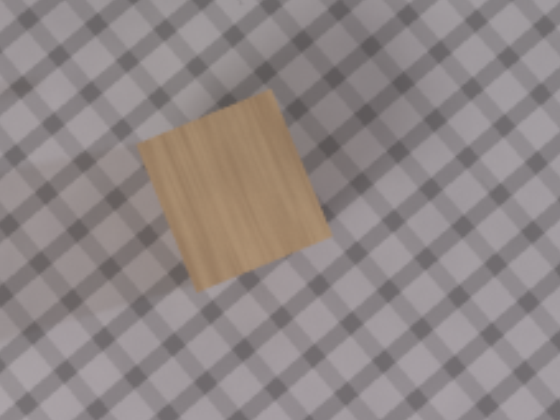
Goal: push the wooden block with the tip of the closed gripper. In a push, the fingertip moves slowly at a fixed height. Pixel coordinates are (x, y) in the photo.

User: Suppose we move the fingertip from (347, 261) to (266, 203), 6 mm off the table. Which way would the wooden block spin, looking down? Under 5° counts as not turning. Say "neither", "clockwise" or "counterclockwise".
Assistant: counterclockwise

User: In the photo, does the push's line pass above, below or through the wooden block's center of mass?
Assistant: Above it

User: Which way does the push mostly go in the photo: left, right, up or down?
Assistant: left
